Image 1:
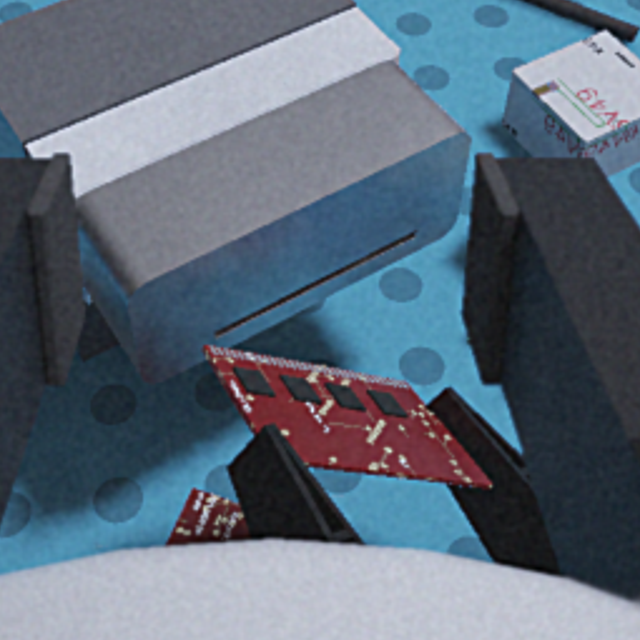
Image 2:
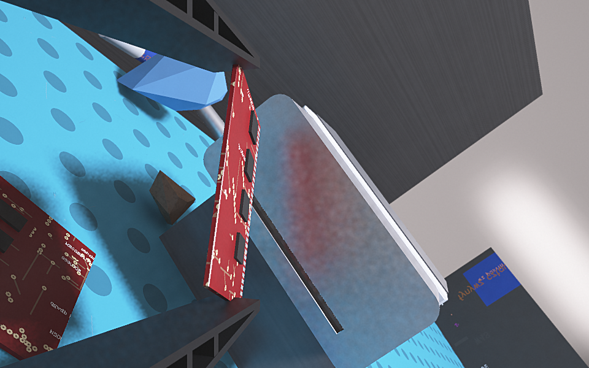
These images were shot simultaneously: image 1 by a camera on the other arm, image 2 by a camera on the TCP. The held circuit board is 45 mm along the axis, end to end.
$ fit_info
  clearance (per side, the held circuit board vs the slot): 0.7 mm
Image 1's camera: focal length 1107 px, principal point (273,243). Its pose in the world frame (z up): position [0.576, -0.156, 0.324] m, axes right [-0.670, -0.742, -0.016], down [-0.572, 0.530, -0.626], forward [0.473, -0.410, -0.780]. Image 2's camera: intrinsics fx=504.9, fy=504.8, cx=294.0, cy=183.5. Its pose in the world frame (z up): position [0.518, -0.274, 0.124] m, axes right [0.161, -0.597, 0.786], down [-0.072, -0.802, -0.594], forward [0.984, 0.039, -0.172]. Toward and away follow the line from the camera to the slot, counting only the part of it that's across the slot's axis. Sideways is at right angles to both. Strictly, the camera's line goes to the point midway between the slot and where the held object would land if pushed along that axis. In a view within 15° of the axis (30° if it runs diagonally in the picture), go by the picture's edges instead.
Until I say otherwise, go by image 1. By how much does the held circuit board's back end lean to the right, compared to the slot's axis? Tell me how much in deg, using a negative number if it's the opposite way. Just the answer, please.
0
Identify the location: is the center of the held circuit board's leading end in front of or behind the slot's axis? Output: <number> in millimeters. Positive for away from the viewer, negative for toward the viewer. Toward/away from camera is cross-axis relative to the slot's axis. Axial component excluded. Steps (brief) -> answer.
Image 1: leading end at (309,366), slot at (319,282)
Image 2: leading end at (249,211), slot at (290,256)
Let g be the gap along the axis, d the offset away from image 1's camera, and s the offset to the right in image 1
s ≈ -16.1 mm
In image 1 it looks 15.7 mm out along the axis: 0.87 g + 0.49 d + 0.01 s = 15.7
In image 2 it looks -18.3 mm across the axis (down is positive): 0.69 d + 0.72 s = -18.3
Solving: g = 23.7 mm, d = -9.7 mm
Answer: -9.7
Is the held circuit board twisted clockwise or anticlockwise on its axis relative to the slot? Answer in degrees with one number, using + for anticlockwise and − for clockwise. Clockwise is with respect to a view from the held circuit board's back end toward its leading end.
-37
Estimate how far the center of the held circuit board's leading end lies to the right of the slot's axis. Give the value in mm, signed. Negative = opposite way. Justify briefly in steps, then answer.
Leading end at (309,366), slot at (319,282)
Gap along the axis ≈ 23.8 mm
Pushed straight in, it lands at (263,304)
Its miss has a component of 57.5 px to the left
Scale that way ≈ 3.57 px/mm
Offset = 57.5 / 3.57 = 16.1 mm
Answer: -16.1
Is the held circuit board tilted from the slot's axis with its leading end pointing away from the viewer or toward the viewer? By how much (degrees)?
19° away
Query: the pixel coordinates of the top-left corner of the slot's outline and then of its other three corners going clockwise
(215,332), (416,230), (415,236), (215,338)
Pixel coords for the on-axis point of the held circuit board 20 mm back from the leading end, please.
(342,411)
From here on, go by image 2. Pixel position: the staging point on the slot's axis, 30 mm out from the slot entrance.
(265,261)
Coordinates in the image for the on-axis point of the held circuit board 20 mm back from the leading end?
(238,192)
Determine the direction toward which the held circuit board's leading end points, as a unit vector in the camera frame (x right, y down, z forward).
[0.08, 0.35, 0.93]
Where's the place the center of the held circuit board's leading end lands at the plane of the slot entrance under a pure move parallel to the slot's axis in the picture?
(270,212)
